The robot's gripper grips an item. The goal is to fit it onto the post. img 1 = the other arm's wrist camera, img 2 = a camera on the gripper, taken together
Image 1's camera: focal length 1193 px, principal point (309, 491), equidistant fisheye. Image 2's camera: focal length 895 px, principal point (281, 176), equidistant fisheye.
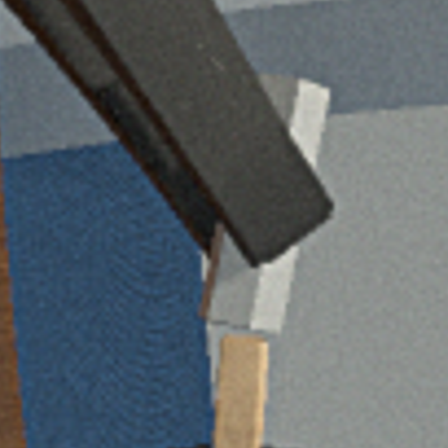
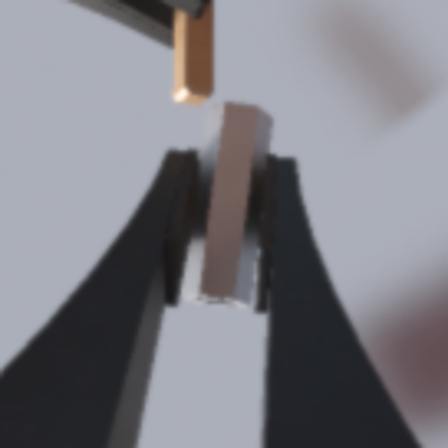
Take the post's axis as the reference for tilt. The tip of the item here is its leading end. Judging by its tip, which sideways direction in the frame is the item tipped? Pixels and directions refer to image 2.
Right

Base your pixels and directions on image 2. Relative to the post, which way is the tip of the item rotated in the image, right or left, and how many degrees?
Right, 8 degrees

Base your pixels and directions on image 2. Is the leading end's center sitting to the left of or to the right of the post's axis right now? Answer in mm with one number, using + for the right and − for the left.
9

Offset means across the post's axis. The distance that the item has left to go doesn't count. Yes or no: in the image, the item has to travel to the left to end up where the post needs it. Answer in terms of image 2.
Yes

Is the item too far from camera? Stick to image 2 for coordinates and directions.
Yes

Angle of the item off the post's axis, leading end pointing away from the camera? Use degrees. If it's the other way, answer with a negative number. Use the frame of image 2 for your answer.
-5

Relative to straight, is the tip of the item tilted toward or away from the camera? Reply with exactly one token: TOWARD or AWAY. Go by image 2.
TOWARD
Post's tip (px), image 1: (245, 336)
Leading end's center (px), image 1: (238, 326)
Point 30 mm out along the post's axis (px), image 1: (260, 135)
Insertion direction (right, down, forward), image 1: [-0.07, 1.00, 0.07]
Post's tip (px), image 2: (193, 100)
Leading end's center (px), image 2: (240, 112)
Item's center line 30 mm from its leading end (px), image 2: (221, 260)
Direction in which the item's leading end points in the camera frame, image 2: [0.11, -0.96, 0.27]
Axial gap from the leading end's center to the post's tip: 2 mm
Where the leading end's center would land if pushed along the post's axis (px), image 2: (240, 103)
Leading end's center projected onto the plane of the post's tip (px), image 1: (237, 339)

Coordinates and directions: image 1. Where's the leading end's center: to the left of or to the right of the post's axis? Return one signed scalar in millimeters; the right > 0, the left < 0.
-1

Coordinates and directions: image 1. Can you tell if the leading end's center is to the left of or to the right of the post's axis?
Left
